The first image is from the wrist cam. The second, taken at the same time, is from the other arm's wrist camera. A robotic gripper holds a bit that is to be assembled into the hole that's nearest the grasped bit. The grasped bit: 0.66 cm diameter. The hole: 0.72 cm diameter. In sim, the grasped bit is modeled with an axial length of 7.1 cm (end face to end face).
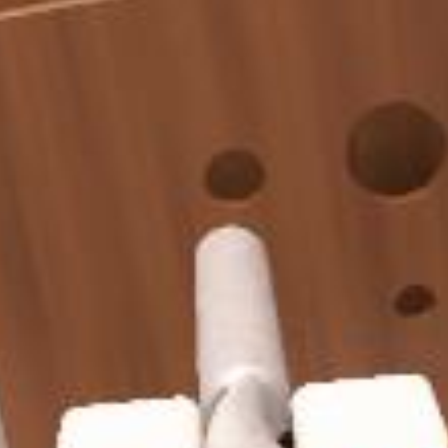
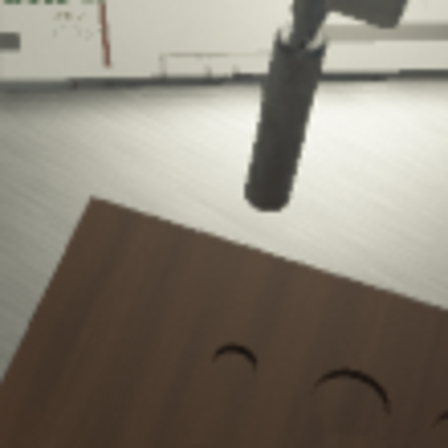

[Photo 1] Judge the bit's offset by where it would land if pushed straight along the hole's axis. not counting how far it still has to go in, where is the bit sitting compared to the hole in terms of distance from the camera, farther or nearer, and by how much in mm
nearer, 3.9 mm

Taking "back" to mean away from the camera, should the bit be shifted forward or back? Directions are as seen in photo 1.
back

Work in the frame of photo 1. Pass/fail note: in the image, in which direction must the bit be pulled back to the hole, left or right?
Right

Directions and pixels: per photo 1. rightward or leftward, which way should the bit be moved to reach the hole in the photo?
rightward
